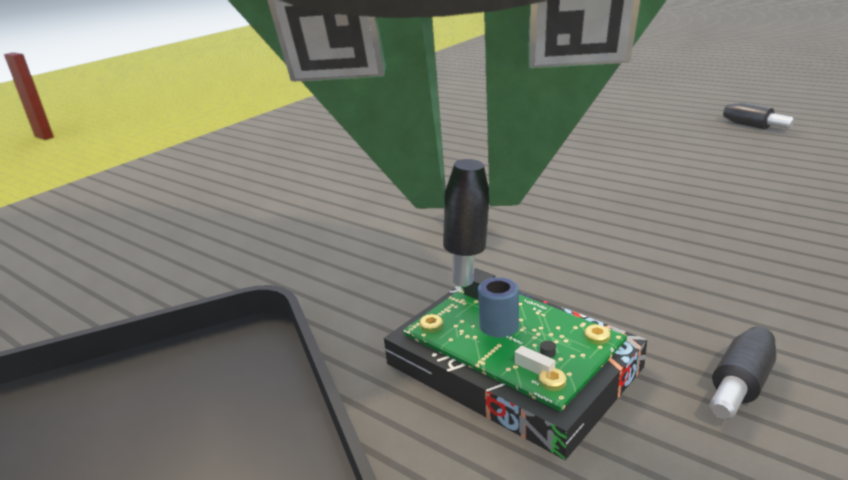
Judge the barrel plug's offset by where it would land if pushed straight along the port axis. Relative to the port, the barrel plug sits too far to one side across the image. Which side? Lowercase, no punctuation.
left
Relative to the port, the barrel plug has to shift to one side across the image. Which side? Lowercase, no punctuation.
right
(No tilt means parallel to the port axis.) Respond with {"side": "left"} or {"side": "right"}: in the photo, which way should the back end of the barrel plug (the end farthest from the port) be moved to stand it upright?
{"side": "left"}
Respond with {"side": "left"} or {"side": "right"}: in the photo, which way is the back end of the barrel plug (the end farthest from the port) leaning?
{"side": "right"}
